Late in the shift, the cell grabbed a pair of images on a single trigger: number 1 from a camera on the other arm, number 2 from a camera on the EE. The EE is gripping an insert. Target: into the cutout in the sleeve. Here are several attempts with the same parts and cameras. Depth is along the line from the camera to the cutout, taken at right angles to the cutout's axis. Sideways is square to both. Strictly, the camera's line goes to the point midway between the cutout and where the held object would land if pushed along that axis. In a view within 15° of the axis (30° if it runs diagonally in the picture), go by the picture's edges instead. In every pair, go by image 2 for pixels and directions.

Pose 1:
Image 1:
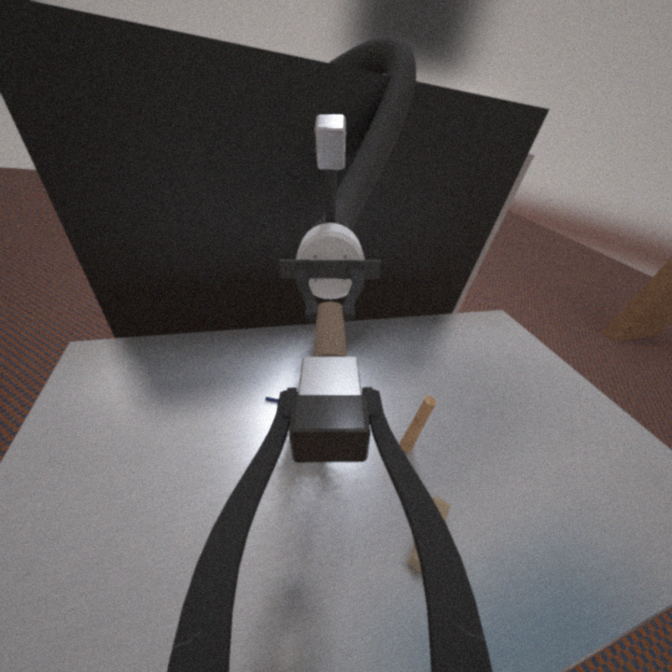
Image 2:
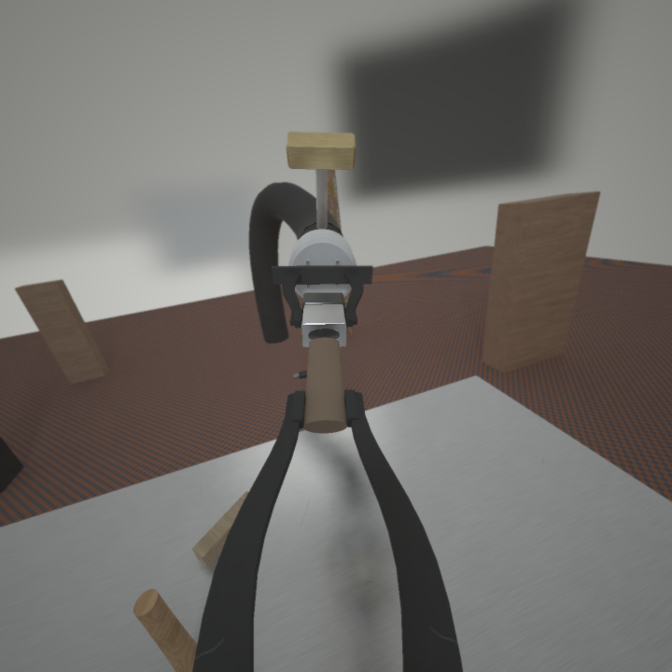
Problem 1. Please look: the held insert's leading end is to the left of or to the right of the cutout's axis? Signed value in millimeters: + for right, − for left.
0.0
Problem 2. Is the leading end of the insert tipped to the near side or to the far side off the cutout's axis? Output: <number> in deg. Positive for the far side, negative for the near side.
0

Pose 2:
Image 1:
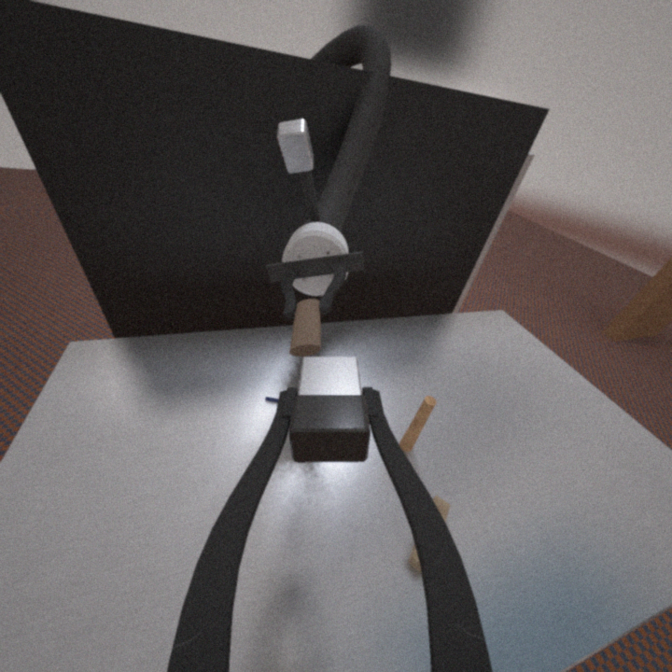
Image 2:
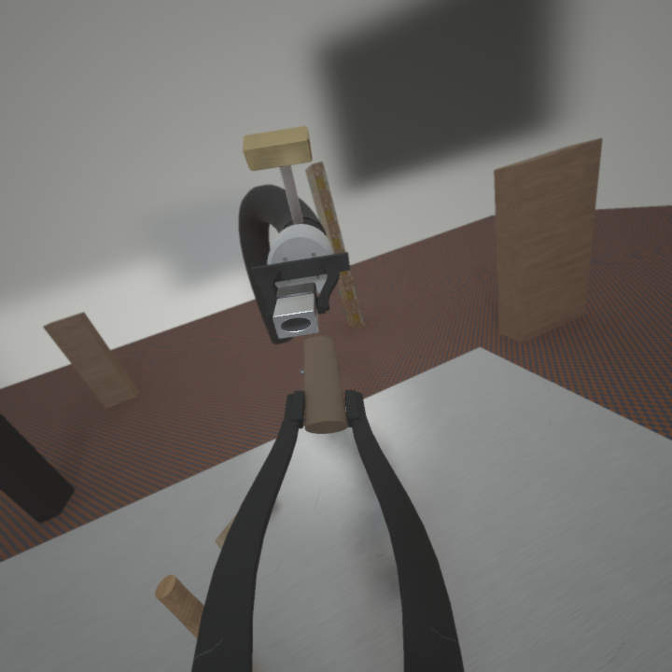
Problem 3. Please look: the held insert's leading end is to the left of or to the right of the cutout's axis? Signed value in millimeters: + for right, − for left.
17.8
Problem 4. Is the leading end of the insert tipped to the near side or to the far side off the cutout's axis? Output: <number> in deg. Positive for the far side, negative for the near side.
-1

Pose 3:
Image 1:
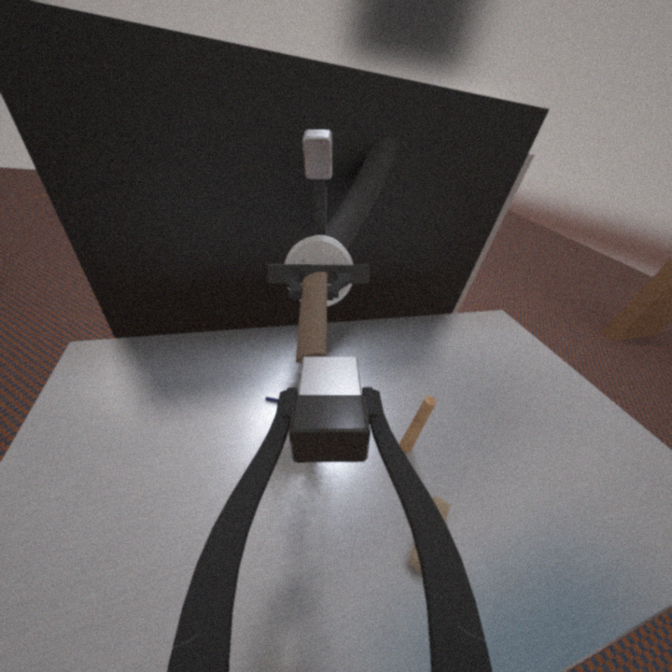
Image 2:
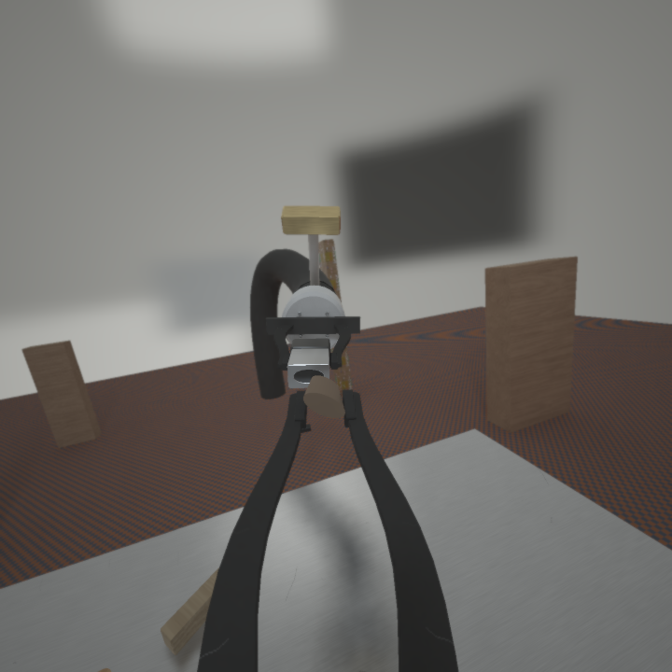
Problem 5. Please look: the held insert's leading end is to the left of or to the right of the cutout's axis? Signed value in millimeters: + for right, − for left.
12.8
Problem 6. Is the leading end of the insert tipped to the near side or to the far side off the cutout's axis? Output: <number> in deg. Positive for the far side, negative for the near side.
21

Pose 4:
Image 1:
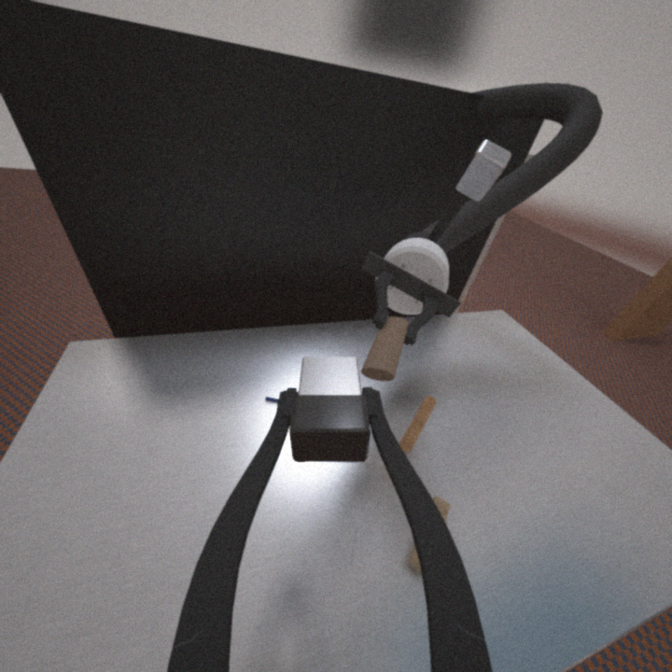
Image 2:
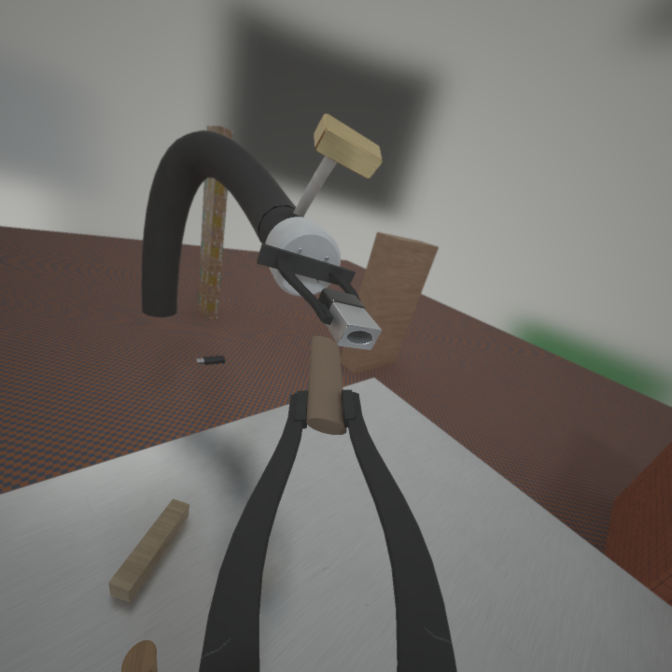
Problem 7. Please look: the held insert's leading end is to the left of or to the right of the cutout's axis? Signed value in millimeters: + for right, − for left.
-24.8
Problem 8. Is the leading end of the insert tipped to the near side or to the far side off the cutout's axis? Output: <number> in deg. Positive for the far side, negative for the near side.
15

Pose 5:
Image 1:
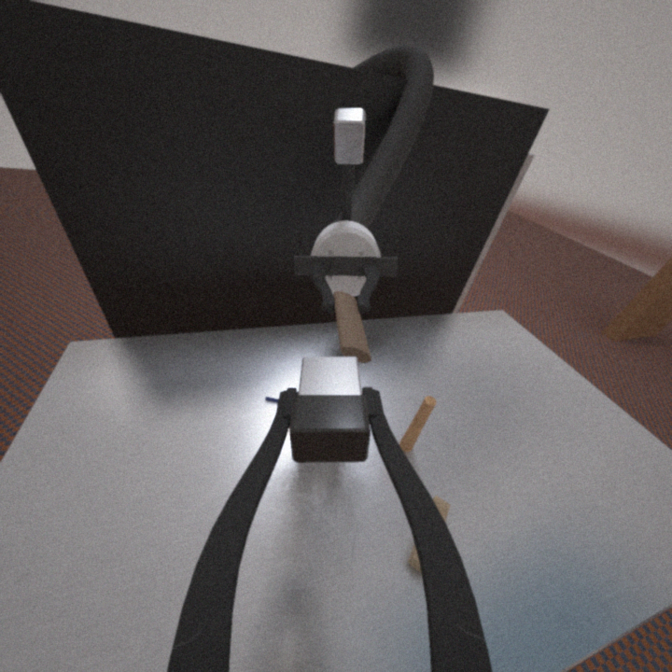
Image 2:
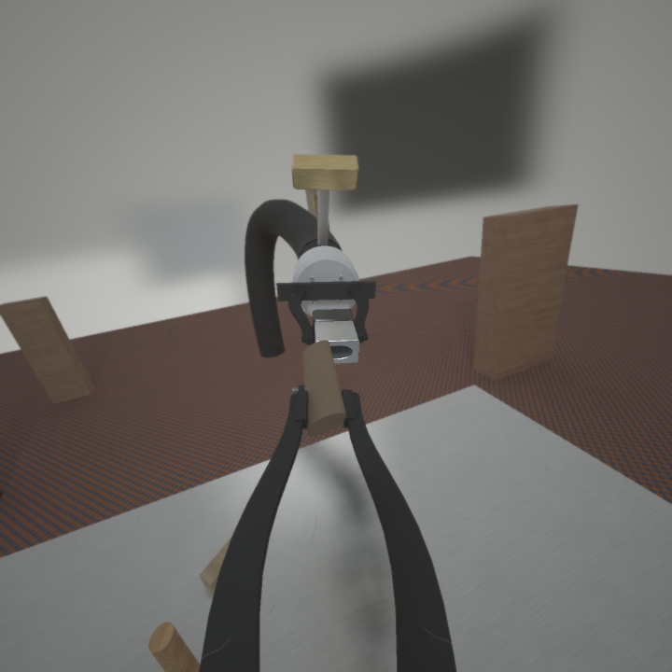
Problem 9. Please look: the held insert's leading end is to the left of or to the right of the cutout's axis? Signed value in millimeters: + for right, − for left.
-15.7
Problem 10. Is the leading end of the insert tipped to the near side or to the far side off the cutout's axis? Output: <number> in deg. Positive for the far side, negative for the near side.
2
